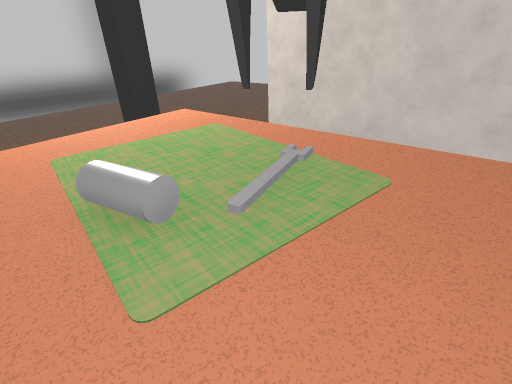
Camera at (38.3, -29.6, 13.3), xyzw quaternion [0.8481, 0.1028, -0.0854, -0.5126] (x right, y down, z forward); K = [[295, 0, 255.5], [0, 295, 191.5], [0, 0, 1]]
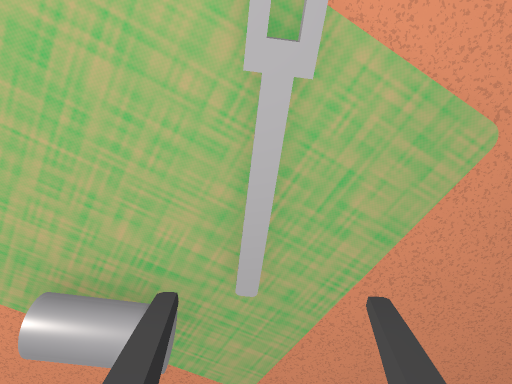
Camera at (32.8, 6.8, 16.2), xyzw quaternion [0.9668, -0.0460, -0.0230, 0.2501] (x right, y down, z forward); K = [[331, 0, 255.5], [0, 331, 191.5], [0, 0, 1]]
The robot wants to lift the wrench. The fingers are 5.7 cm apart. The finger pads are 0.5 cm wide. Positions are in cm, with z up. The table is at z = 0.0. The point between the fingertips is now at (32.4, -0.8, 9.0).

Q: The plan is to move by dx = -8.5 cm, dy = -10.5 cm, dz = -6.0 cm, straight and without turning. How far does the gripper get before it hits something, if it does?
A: About 12.8 cm
